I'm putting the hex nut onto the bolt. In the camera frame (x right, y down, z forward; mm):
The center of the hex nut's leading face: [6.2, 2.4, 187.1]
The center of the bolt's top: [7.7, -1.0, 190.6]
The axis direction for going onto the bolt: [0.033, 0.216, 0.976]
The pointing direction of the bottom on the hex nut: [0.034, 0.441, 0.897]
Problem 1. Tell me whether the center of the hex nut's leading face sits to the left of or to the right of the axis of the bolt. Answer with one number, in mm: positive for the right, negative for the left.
-1.4
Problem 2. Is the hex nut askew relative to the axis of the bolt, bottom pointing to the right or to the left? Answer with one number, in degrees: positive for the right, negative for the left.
0
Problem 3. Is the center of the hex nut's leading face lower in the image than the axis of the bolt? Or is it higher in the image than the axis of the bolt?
Lower
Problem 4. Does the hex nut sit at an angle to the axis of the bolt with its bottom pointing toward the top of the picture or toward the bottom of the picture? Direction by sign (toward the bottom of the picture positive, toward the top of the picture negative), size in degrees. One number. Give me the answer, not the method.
14
